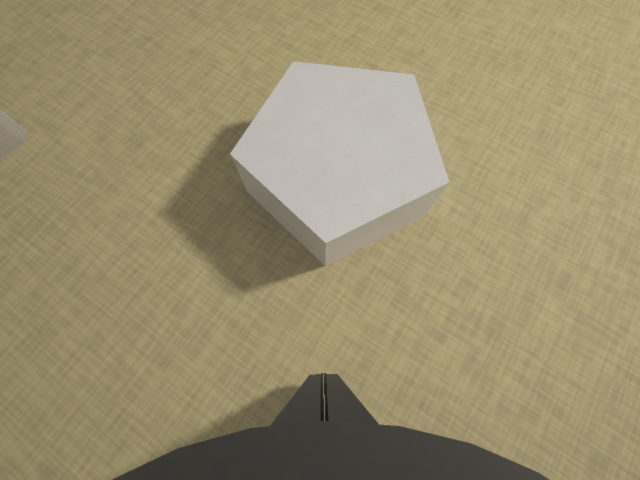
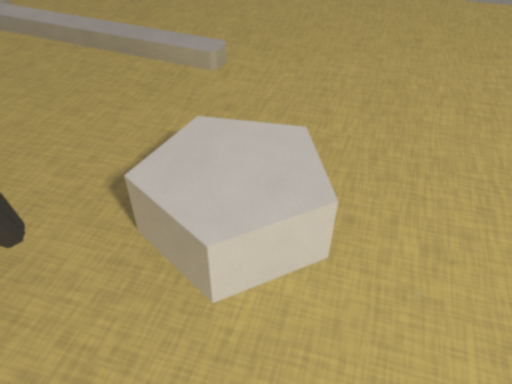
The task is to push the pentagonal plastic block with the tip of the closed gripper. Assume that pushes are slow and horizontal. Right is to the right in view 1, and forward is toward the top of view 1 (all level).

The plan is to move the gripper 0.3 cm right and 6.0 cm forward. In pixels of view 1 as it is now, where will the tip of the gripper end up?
[329, 227]

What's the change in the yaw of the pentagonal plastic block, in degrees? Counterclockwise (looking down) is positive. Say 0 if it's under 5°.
0

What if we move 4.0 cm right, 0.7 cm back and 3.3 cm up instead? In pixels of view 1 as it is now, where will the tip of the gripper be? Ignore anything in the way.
[477, 419]
